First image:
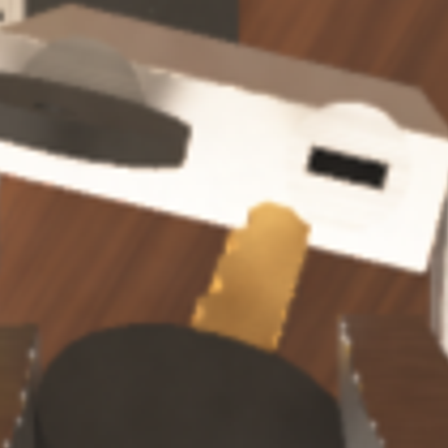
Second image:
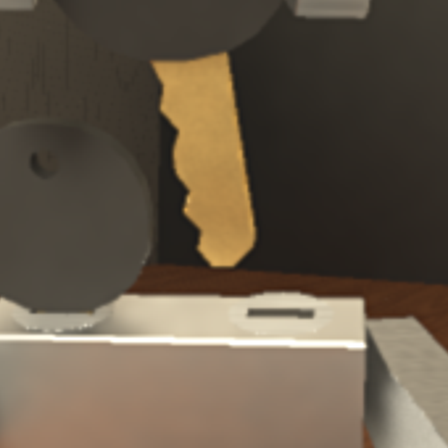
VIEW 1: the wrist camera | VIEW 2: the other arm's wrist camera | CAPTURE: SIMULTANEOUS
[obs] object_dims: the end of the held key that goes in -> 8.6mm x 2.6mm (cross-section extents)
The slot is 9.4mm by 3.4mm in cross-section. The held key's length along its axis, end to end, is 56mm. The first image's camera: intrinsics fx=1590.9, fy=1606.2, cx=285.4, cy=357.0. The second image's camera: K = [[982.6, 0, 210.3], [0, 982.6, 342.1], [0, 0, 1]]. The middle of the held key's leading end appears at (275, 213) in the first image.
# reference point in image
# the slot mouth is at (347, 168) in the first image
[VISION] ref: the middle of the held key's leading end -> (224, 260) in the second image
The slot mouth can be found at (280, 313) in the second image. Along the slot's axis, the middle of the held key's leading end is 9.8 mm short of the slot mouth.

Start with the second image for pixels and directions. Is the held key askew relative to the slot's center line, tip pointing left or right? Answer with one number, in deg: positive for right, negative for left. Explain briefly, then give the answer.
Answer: Tip at (224, 260)
30 mm back along its center line: (184, 47)
If it were straight, that would be at (216, 21)
The difference has a component of 29.4 px left
At about 8.7 px/mm, that's 29.4 / 8.7 = 3.4 mm
Its tail end leans asin(3.4 / 30) = 7° that way, so its tip points right
So: 7
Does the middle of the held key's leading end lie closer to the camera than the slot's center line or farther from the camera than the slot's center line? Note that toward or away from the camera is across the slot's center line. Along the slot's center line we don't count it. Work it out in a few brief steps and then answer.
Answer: Tip at (224, 260), slot at (280, 313)
Gap along the axis ≈ 9.8 mm
Pushed straight in, it lands at (226, 327)
Its miss has a component of 13.5 px closer to the camera
Scale that way ≈ 2.94 px/mm
Offset = 13.5 / 2.94 = 4.6 mm
So: closer
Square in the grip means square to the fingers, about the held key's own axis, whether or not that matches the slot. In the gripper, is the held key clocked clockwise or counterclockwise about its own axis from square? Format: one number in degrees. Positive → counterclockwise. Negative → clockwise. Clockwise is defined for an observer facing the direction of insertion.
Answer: -13
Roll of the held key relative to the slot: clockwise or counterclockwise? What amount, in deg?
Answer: clockwise, 1 degree
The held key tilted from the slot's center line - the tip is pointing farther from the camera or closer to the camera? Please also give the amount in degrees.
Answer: farther, 17 degrees
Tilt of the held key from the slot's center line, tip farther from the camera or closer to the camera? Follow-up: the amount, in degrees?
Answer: farther, 17 degrees
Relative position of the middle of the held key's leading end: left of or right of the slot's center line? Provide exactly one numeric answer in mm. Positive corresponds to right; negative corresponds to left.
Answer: -7.5
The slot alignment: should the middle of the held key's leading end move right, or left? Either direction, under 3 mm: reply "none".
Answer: right
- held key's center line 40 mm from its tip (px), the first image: (199, 415)
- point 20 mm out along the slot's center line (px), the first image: (353, 196)
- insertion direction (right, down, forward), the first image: [0.01, -0.26, 0.97]
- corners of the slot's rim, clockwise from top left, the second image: (248, 308), (314, 309), (314, 318), (246, 317)
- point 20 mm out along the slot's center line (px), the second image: (280, 173)
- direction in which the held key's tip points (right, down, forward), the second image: [0.15, 0.73, 0.66]
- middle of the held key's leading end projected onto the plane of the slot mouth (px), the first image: (276, 198)
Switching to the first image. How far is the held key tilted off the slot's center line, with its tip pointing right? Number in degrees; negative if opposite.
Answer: 9
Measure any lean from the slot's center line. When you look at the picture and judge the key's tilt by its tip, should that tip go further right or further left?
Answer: The tip should go further left.
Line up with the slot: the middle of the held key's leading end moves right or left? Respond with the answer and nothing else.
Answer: right
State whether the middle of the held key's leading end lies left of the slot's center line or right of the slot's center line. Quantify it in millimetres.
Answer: left, 8.1 mm
